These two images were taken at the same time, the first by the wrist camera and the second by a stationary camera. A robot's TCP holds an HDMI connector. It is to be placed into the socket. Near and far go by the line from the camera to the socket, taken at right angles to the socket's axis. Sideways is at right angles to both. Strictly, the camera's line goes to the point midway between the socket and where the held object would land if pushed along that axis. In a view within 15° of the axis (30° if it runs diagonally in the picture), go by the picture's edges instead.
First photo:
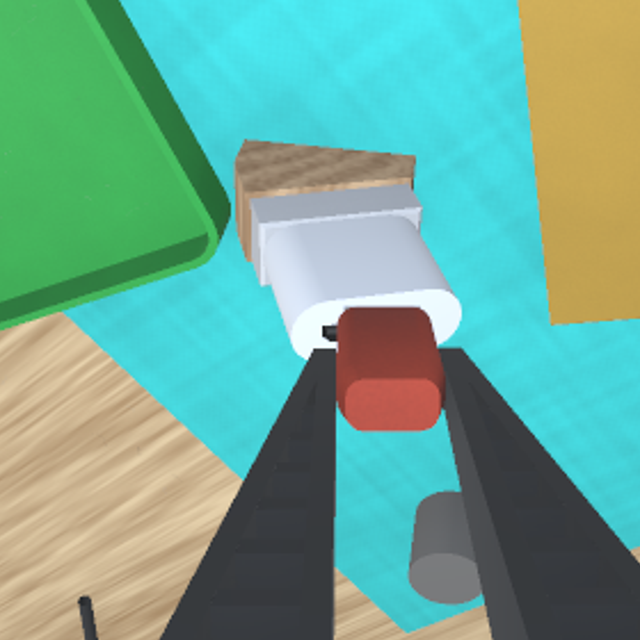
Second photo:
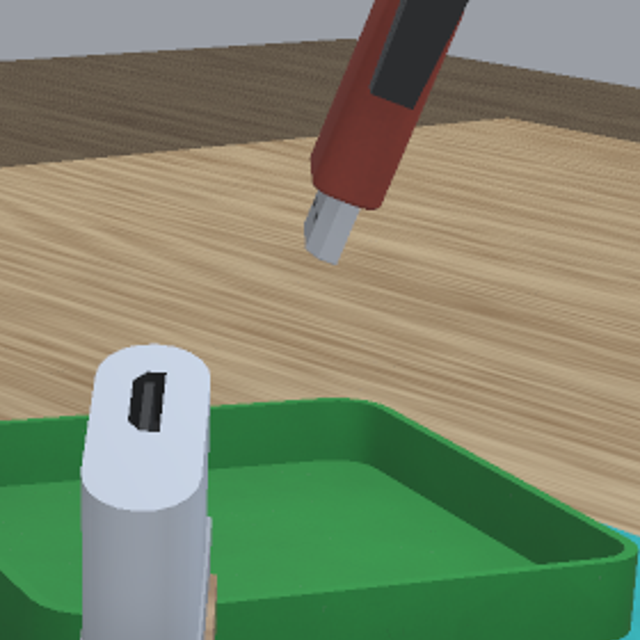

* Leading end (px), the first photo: (382, 317)
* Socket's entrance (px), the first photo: (353, 331)
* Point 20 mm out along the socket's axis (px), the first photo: (377, 388)
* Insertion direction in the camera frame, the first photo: [-0.24, -0.62, 0.75]
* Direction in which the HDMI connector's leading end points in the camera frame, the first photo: [0.01, -0.35, 0.94]
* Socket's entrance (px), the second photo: (146, 401)
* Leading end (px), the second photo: (318, 243)
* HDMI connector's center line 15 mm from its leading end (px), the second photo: (360, 144)
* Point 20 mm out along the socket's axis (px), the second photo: (148, 286)
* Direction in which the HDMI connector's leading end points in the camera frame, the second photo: [-0.36, 0.84, 0.42]
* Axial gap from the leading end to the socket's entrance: 26.9 mm
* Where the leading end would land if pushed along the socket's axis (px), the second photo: (309, 399)
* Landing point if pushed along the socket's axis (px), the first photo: (346, 241)
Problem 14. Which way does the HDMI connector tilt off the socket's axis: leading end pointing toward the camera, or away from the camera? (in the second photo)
Toward
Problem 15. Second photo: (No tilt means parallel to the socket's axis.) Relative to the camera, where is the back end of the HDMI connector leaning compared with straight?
Away from the camera
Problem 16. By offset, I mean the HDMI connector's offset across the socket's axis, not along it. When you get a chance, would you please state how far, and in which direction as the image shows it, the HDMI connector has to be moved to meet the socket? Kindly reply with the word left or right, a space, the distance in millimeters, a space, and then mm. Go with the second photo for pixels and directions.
left 23.4 mm
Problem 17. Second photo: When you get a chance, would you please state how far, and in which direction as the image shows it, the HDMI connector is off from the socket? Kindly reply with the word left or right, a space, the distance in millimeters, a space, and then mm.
right 23.4 mm
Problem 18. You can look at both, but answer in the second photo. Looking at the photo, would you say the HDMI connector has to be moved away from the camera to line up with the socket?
No
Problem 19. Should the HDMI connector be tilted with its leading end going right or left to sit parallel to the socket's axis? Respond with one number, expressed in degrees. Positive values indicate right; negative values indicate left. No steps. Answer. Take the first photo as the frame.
-6
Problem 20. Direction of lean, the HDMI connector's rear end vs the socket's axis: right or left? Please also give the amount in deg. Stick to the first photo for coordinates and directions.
Left, 6°
